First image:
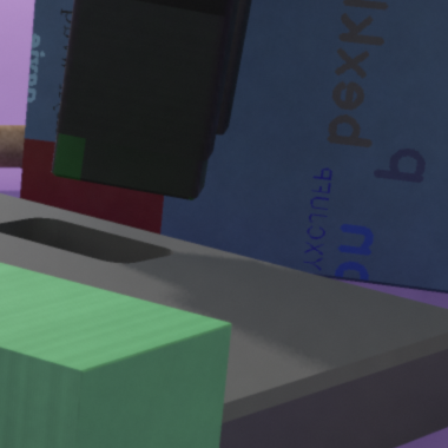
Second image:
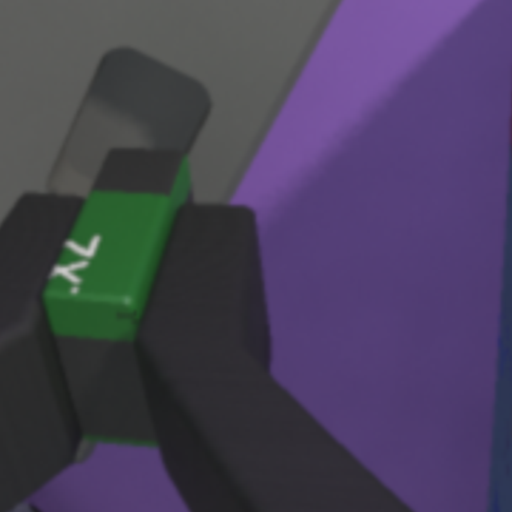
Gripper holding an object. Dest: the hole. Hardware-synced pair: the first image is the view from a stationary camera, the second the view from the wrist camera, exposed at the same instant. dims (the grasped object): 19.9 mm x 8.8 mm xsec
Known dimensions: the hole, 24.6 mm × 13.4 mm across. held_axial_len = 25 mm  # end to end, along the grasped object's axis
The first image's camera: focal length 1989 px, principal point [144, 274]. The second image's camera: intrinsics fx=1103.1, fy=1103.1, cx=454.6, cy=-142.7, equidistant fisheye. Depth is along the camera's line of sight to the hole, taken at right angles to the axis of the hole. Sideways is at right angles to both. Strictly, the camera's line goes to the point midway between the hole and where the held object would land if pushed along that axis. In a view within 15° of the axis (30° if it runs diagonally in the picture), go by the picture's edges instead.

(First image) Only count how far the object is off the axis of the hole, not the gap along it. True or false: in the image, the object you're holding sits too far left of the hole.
False
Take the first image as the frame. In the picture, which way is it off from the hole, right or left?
right
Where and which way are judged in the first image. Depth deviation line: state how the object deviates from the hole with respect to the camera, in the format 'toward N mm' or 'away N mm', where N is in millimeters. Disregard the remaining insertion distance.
away 4.1 mm
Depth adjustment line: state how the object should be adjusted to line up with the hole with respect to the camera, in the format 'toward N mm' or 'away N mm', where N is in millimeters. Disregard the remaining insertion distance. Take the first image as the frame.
toward 4.1 mm
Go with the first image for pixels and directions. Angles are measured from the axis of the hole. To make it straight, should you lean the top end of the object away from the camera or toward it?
away
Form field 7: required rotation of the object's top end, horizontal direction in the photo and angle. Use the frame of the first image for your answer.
Left, 3°
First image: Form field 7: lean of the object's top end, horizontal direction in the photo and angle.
Right, 3°
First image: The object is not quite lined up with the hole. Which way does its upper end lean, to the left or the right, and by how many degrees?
To the right, 3°
